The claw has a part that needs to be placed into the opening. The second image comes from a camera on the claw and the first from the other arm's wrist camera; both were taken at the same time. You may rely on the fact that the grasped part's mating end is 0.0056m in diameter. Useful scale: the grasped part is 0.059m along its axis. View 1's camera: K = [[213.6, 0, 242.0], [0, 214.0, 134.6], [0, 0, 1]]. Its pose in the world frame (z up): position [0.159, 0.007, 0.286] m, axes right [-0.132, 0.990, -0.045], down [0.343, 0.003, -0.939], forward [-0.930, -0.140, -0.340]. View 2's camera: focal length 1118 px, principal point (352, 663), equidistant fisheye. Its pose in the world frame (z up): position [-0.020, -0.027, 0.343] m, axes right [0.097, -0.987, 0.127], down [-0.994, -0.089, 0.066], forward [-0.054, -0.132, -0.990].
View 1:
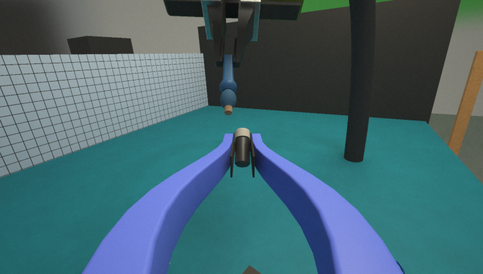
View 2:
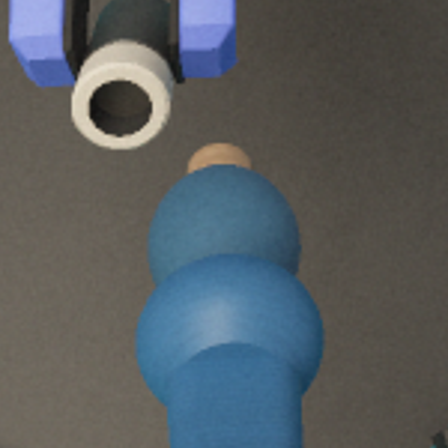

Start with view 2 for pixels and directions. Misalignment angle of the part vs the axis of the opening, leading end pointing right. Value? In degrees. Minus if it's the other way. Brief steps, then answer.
Leading end at (219, 169)
30 mm back along its center line: (233, 393)
If it were straight, that would be at (214, 378)
The difference has a component of 20.5 px right
At about 15.16 px/mm, that's 20.5 / 15.16 = 1.4 mm
Its tail end leans asin(1.4 / 30) = 3° that way, so its leading end points left
Final answer: -3
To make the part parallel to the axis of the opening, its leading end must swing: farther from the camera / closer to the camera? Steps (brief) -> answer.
If it were straight, the part would be seen about 27° from end-on
It's seen about 30° from end-on
Its tail end leans 30 - 27 = 3° farther from the camera, so its leading end points closer to the camera
Final answer: farther
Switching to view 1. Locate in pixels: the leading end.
(228, 113)
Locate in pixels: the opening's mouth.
(242, 131)
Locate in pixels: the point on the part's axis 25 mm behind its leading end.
(228, 86)
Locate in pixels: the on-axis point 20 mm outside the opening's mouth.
(242, 106)
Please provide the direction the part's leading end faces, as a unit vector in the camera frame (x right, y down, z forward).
[0.04, 0.86, -0.52]
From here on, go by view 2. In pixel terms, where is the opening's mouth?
(119, 108)
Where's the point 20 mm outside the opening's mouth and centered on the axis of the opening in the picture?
(99, 205)
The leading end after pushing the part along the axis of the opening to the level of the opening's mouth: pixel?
(222, 103)
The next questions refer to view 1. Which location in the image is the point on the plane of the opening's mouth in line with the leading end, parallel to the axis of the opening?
(227, 131)
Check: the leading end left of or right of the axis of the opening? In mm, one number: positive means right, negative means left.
-9.9
